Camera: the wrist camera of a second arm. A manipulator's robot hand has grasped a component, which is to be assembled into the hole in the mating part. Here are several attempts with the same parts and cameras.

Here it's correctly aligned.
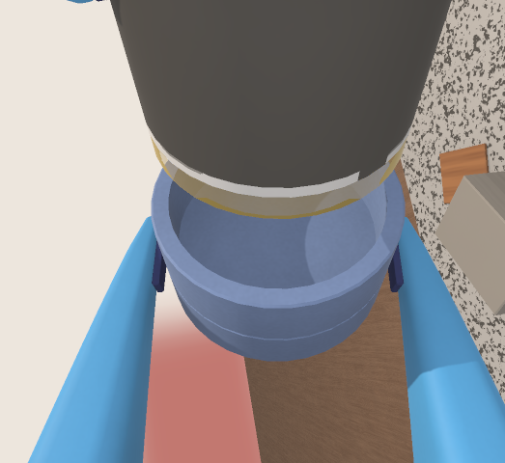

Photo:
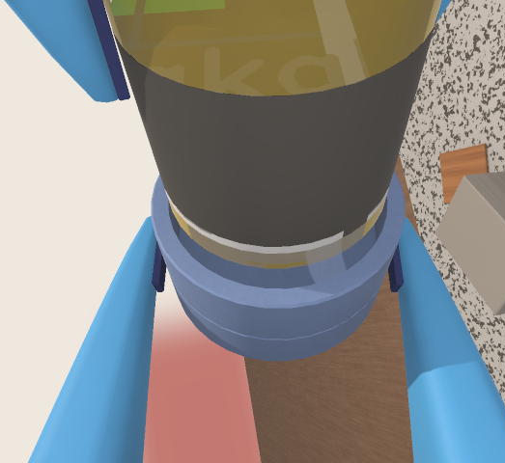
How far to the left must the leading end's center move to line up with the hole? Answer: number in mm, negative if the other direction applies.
0

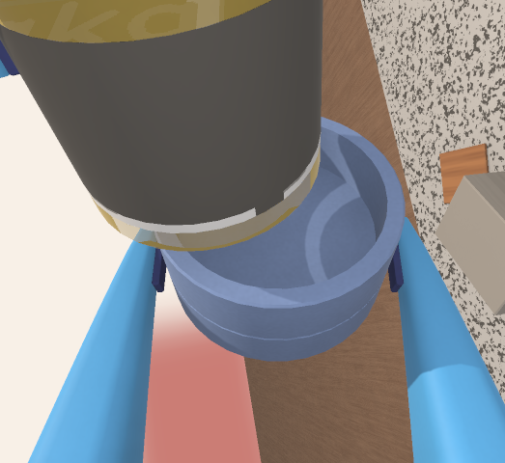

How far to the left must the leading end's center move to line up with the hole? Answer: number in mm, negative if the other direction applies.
-12

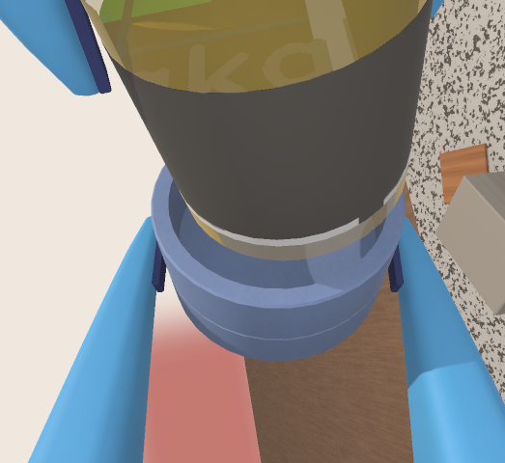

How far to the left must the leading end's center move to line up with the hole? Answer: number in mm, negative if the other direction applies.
+3

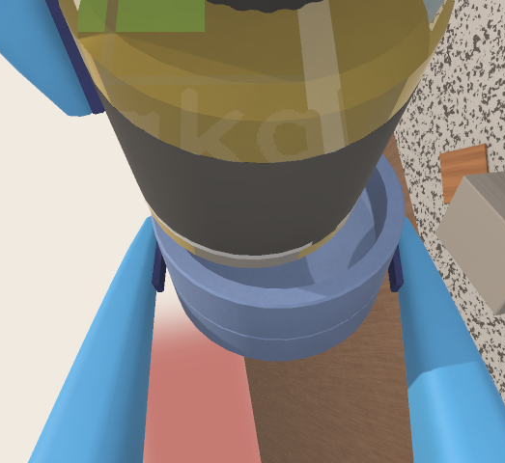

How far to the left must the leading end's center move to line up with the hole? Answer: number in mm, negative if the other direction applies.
-4

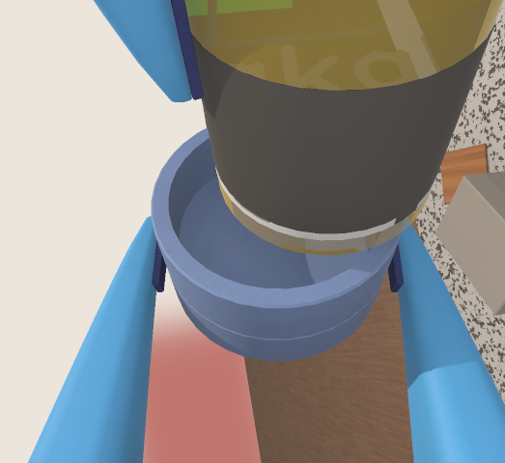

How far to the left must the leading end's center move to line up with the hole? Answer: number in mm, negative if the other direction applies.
+8

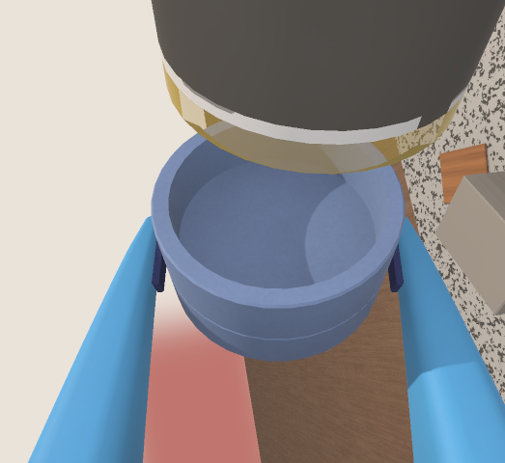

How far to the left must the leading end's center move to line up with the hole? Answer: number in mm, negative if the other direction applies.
+4

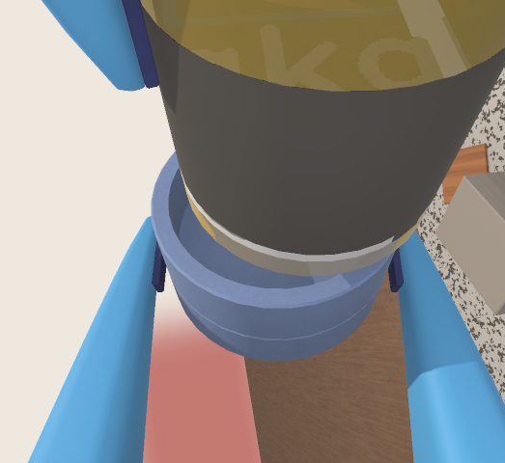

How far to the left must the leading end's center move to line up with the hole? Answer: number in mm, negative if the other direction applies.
+5
